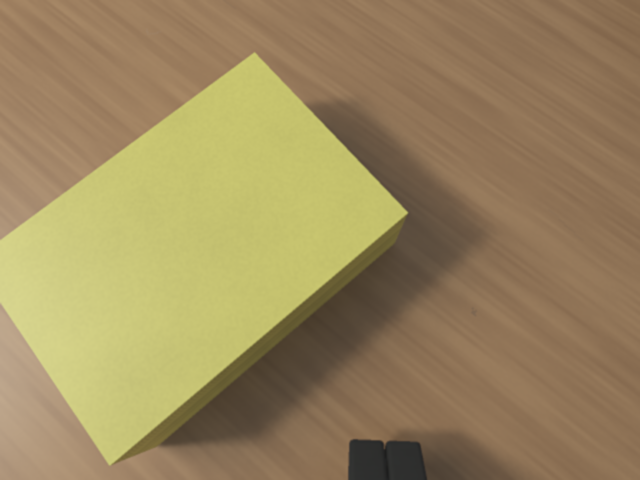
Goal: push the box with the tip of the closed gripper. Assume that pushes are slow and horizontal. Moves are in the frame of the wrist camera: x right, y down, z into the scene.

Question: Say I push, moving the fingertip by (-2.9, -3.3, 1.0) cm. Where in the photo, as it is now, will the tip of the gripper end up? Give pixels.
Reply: (248, 305)

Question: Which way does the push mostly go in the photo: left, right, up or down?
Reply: up

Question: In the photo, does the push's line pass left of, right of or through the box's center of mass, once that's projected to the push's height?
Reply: Through it

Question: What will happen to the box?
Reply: It slides along with almost no turn.
